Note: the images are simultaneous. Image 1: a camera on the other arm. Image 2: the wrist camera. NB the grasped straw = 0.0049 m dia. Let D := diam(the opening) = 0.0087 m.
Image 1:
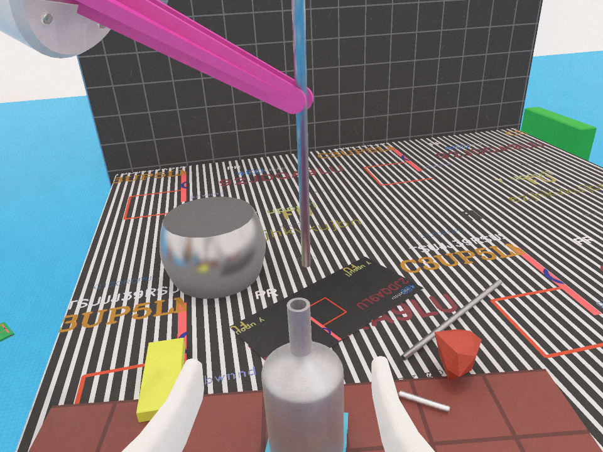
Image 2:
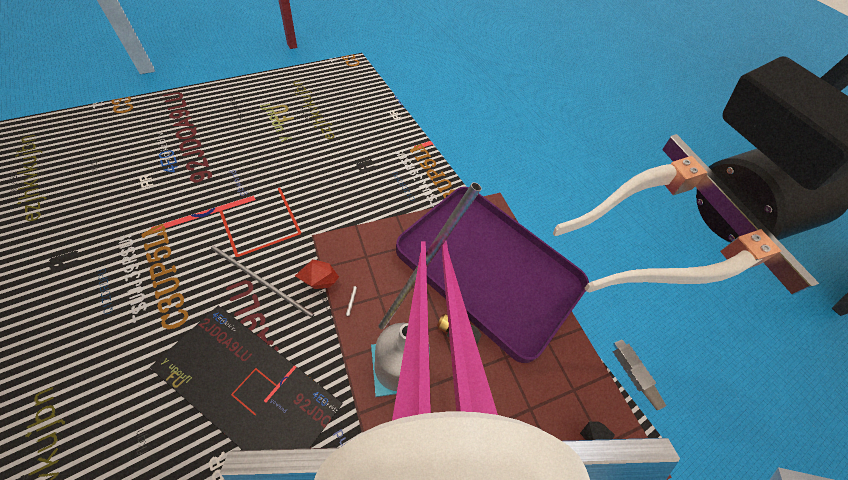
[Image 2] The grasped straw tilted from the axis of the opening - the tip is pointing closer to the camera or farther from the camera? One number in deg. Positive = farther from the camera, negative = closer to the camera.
-7
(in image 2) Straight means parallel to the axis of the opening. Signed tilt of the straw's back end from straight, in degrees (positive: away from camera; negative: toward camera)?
+7°
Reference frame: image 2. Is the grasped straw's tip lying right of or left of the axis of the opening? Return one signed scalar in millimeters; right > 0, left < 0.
-19.5
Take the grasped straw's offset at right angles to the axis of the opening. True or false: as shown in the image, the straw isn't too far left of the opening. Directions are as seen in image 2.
False
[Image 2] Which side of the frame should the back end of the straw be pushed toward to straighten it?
Left
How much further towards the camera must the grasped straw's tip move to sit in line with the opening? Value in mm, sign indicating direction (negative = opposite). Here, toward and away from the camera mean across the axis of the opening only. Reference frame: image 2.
-3.8
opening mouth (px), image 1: (298, 304)
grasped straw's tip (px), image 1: (306, 264)
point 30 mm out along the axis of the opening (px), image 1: (295, 256)
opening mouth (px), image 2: (407, 331)
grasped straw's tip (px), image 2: (381, 326)
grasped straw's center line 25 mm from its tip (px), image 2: (391, 311)
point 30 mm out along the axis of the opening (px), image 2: (411, 317)
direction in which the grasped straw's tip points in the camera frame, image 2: [-0.36, 0.58, 0.73]
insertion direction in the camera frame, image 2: [-0.13, 0.54, 0.84]
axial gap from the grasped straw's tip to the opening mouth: 12.6 mm
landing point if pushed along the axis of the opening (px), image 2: (381, 331)
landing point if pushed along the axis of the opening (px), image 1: (307, 283)
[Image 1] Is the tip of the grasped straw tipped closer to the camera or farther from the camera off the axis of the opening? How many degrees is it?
15° farther
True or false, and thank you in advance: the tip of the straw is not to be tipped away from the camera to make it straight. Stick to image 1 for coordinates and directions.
True
